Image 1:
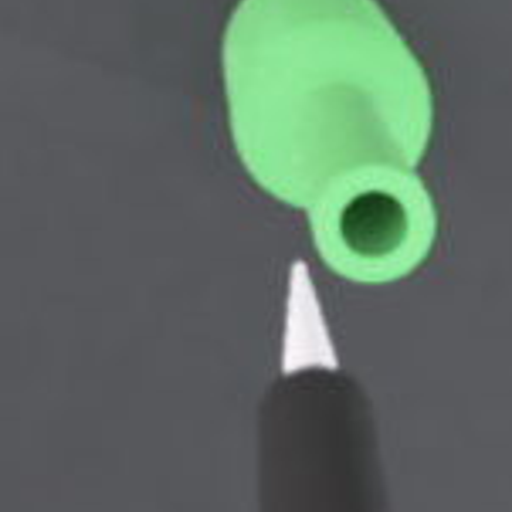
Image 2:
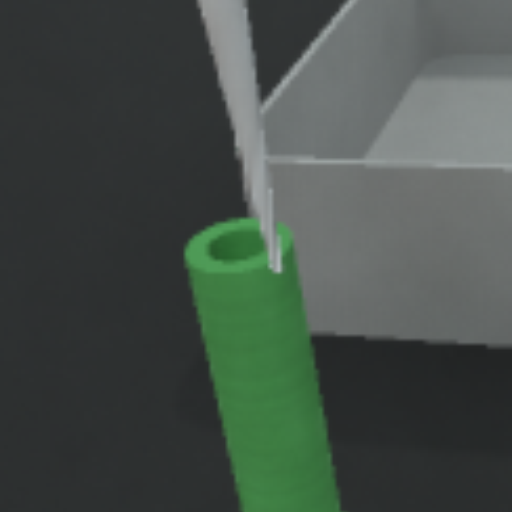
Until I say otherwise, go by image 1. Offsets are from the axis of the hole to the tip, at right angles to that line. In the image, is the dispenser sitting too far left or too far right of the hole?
Left
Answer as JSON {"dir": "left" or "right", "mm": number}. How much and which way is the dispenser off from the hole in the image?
{"dir": "left", "mm": 10.0}
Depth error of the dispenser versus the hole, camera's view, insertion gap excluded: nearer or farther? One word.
farther
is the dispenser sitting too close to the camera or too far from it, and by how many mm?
too far from the camera, 2.4 mm
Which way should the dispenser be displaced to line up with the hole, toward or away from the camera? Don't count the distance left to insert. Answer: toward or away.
toward
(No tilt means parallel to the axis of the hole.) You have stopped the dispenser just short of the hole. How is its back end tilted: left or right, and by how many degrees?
Left, 2°
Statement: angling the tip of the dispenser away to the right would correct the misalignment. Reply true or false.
false
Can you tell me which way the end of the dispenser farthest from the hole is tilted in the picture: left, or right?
Left
